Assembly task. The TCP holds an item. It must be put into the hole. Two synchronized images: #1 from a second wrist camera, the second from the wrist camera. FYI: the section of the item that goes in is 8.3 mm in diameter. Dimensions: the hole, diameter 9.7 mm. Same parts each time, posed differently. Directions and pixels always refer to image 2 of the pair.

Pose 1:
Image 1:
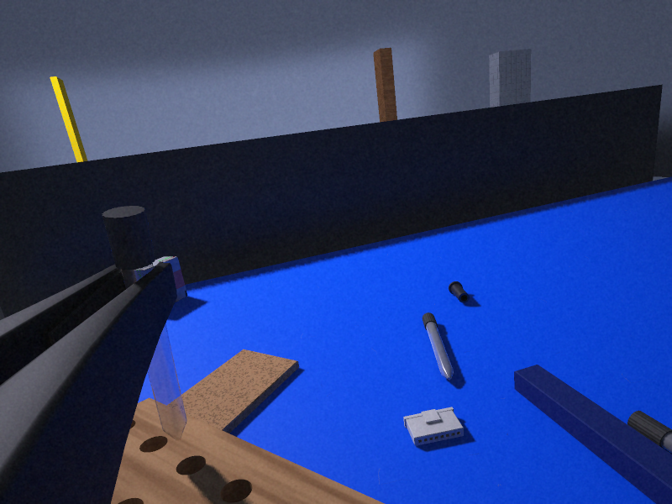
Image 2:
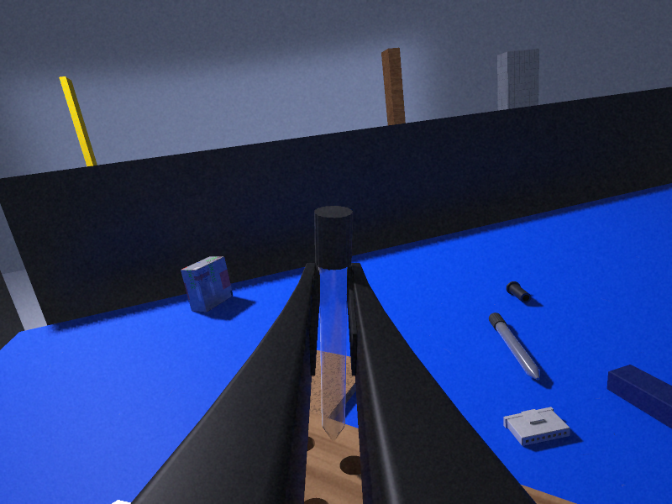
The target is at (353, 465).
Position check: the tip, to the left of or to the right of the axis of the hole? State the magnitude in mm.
6.7 mm left

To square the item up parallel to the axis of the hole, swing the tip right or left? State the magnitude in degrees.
2° right

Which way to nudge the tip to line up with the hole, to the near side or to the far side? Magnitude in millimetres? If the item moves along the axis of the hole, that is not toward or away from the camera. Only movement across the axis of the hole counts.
7.1 mm to the near side

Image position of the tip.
(333, 438)

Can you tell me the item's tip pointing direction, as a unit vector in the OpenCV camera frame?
[0.00, 0.91, 0.42]

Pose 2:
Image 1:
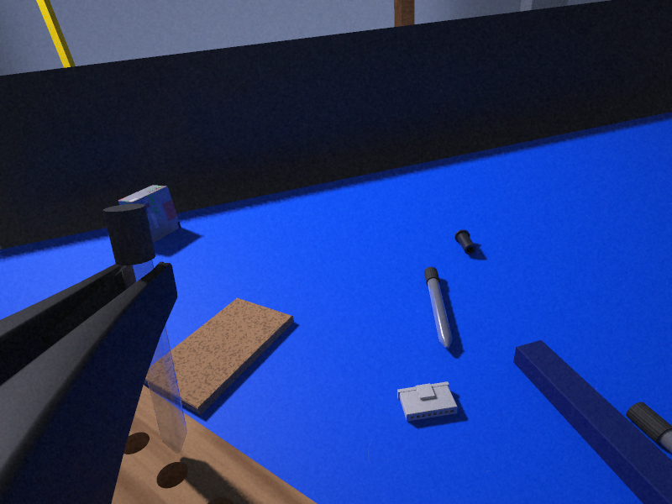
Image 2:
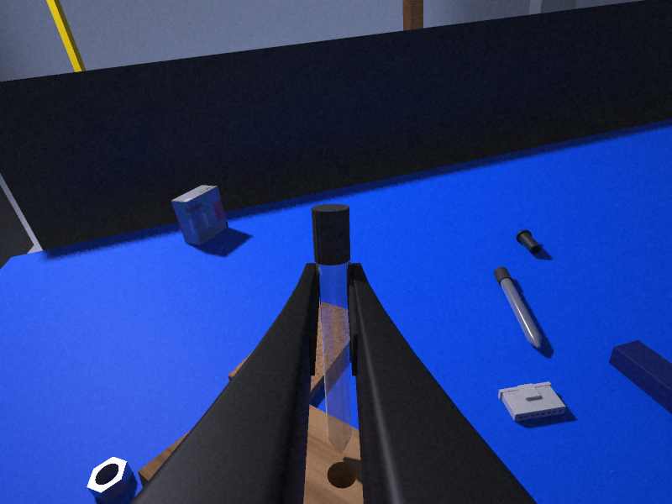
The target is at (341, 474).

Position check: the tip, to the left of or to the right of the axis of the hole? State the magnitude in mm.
0.5 mm left

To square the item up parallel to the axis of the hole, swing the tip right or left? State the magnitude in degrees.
1° left

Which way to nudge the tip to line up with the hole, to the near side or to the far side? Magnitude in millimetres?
7.2 mm to the near side

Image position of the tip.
(340, 451)

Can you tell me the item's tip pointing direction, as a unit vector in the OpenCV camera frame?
[0.04, 0.94, 0.33]

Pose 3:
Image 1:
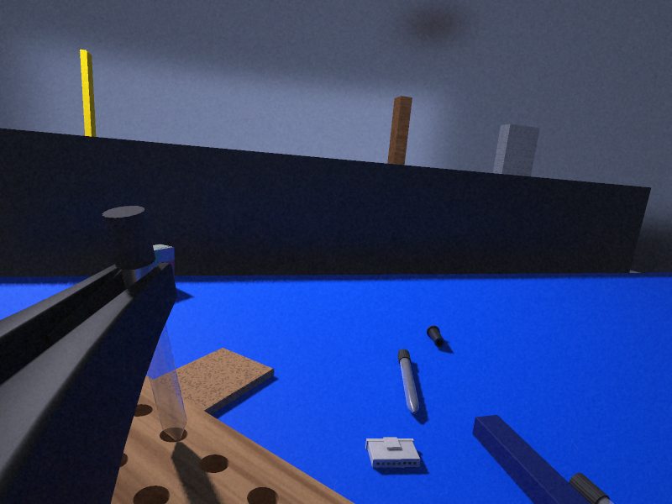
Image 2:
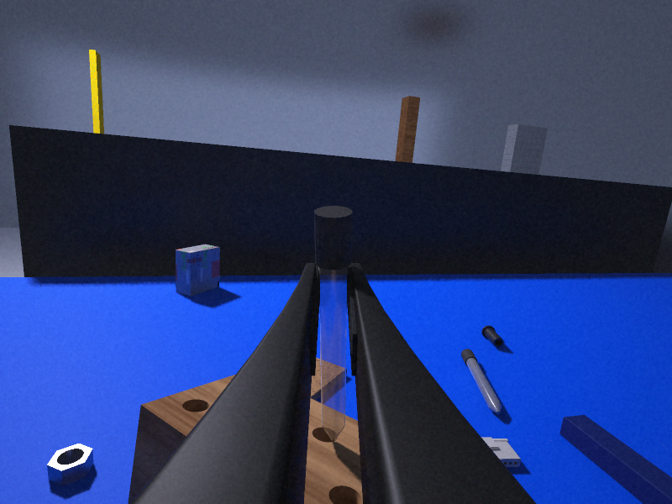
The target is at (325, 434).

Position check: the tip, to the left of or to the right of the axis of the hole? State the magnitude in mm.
3.2 mm right

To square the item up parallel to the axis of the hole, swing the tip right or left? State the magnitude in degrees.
7° left

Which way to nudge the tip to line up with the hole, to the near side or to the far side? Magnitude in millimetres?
3.3 mm to the far side

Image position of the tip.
(333, 438)

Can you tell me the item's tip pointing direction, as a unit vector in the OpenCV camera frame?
[0.00, 0.91, 0.42]

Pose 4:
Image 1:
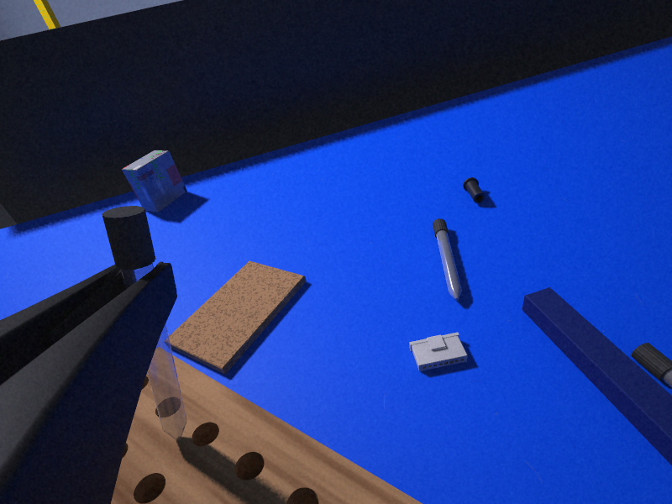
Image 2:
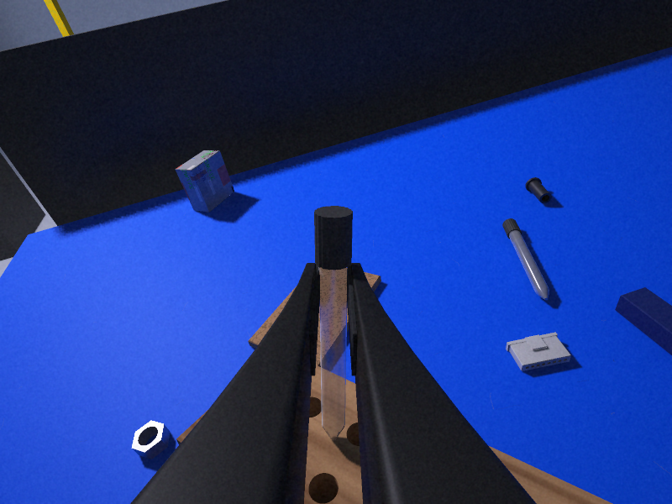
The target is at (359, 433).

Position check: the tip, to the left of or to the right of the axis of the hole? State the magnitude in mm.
9.7 mm left

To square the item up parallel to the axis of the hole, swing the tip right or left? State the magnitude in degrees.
5° right

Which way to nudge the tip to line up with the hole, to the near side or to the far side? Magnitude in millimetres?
0.8 mm to the far side

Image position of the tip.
(333, 438)

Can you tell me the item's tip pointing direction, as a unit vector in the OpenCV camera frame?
[0.00, 0.91, 0.42]
